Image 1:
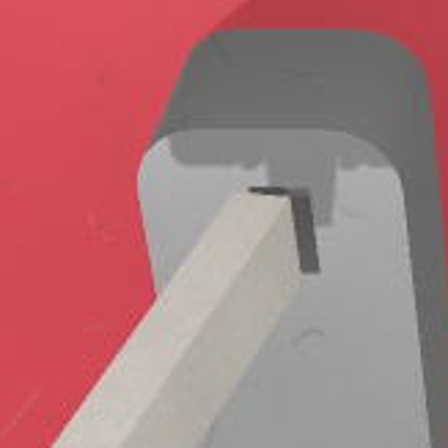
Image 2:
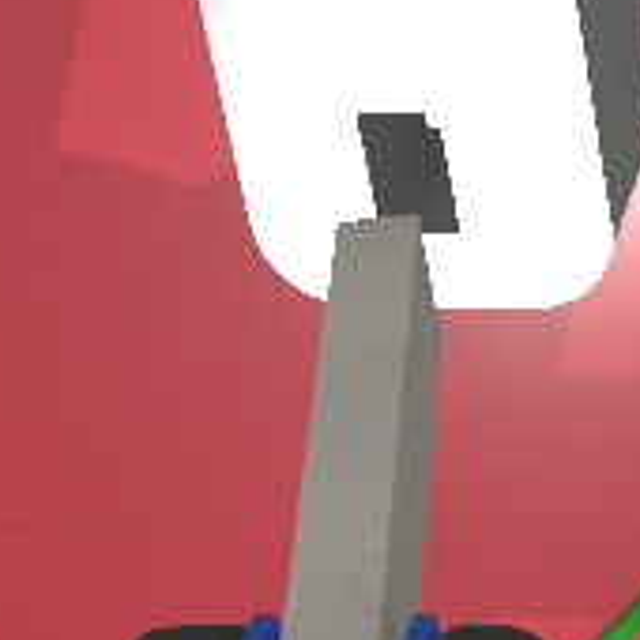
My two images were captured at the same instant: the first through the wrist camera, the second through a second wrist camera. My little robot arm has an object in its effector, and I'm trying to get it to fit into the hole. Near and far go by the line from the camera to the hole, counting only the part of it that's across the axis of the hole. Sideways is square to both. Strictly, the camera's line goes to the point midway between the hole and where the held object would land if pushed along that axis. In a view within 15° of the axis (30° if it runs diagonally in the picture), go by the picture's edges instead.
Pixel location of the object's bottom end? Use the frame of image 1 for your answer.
[268, 237]

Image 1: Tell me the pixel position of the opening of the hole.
[285, 231]

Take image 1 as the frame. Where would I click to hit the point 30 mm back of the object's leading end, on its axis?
[144, 420]

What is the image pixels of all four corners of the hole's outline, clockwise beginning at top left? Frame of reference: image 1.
[248, 187], [309, 187], [320, 274], [261, 273]

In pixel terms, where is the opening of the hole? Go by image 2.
[408, 173]

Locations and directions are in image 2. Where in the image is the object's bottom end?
[389, 276]

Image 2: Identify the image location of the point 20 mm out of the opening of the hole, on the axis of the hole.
[338, 323]

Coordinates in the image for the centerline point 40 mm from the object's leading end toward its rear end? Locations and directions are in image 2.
[355, 603]

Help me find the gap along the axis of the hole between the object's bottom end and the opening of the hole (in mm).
7.7 mm

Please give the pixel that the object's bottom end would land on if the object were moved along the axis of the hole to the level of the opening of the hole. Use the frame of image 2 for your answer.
[415, 220]

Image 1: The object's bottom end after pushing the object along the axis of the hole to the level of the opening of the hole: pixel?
[282, 196]

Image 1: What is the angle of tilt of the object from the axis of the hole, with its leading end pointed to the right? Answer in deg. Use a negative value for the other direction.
9.1

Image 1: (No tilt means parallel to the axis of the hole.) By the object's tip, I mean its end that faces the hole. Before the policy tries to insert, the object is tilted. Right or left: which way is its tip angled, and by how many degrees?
Right, 9.1 degrees

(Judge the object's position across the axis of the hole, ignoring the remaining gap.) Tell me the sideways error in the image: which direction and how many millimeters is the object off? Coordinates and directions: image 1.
Left, 1.3 mm

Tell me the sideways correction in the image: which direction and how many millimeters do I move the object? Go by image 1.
Right, 1.3 mm

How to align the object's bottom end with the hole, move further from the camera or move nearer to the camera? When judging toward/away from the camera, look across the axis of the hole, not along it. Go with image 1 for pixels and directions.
Further

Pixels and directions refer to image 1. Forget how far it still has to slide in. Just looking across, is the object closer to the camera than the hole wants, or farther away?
closer

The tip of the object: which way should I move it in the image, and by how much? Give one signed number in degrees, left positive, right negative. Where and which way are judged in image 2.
-8.3°

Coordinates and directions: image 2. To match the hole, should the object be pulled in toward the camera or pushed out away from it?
Pulled in
